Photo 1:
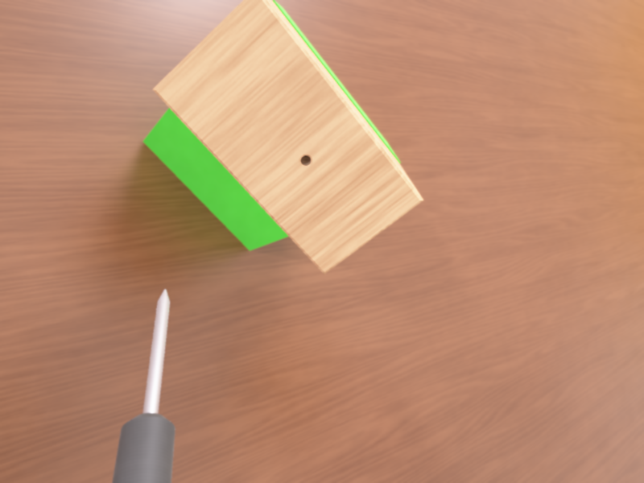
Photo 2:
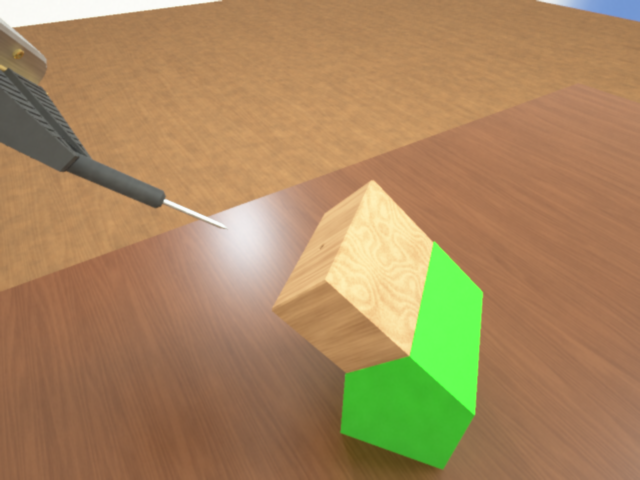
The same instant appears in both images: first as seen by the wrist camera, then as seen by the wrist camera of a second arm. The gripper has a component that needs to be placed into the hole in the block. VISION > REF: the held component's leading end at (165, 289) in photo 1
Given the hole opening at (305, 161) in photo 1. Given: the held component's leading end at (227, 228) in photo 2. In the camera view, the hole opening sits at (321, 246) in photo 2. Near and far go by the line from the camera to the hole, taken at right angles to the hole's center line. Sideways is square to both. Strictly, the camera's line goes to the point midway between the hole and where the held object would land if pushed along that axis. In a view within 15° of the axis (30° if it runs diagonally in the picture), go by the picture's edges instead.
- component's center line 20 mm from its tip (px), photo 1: (157, 354)
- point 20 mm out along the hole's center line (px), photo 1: (303, 178)
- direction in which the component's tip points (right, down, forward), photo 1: [-0.16, -0.64, 0.75]
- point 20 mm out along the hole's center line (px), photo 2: (292, 219)
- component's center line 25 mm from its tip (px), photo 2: (183, 210)
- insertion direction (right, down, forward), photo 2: [0.70, 0.66, 0.26]
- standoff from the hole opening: 36.8 mm
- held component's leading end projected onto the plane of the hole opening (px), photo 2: (277, 271)
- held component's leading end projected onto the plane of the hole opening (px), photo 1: (199, 235)

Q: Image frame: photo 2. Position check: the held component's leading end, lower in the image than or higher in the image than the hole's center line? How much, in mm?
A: 25.7 mm lower

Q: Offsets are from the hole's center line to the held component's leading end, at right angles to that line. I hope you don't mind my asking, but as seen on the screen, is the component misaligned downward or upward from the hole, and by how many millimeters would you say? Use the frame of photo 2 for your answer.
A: Downward, 25.7 mm

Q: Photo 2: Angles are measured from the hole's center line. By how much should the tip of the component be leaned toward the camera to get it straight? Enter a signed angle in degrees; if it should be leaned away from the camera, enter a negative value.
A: 10°

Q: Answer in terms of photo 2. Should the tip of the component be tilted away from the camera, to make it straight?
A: No

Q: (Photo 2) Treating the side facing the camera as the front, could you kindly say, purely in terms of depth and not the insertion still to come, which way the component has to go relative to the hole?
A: Toward the front

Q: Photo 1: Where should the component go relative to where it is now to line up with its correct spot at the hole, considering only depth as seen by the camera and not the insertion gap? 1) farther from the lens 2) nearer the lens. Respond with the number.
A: 2

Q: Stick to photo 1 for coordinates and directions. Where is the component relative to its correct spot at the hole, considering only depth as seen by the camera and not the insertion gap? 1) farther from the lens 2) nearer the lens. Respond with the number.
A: 1
